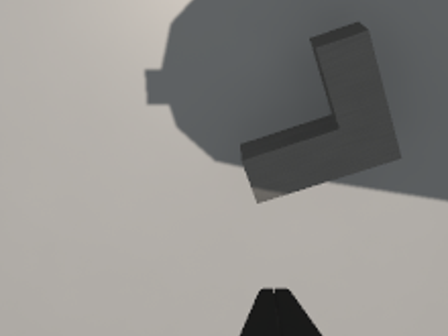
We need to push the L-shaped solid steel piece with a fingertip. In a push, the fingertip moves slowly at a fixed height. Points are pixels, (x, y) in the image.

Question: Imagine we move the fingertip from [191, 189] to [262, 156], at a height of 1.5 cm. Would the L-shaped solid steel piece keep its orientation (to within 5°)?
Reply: Yes.
